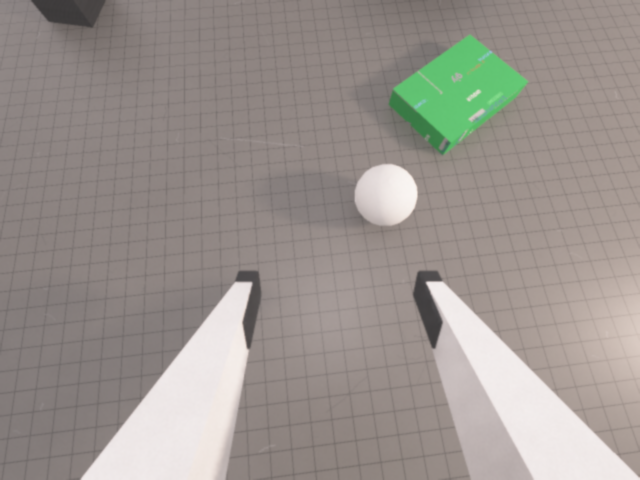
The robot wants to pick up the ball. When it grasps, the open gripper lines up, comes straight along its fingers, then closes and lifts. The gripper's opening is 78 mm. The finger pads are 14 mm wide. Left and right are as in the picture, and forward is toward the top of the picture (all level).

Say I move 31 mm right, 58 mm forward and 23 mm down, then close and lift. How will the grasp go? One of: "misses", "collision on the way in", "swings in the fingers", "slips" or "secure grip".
secure grip

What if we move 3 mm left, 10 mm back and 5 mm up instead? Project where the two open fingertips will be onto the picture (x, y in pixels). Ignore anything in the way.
(252, 303) and (414, 303)
